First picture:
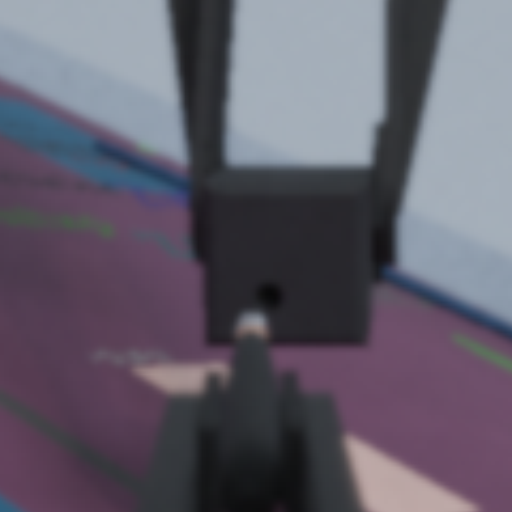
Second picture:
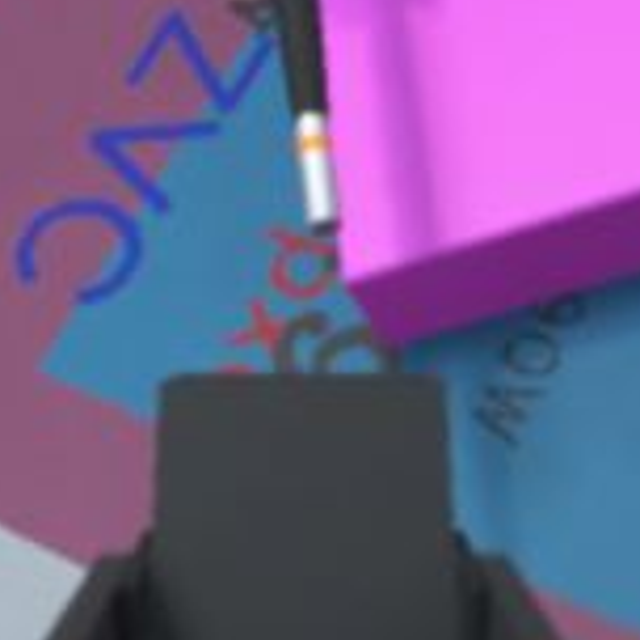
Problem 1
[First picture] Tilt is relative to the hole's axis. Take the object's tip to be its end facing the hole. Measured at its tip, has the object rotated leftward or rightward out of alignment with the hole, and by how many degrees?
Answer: Leftward, 6°

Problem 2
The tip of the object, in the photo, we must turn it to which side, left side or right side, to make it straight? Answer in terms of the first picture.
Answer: right
